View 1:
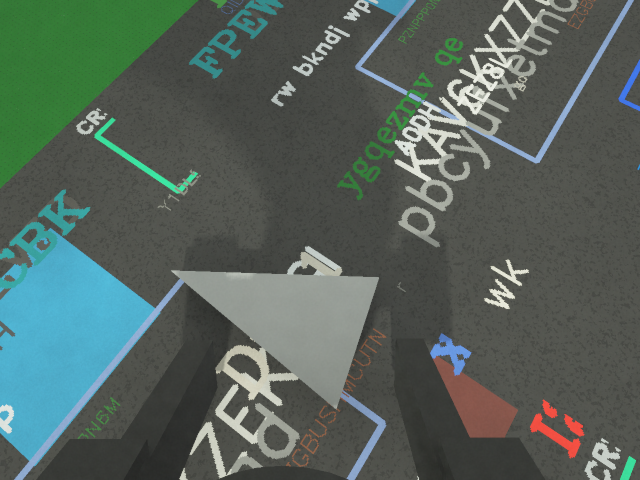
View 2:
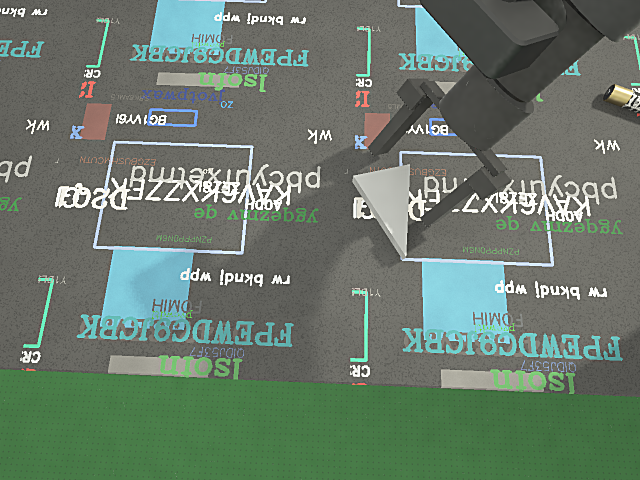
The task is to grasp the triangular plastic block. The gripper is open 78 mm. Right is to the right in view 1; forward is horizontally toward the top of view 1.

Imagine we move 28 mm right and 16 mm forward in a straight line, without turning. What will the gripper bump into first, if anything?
The triangular plastic block
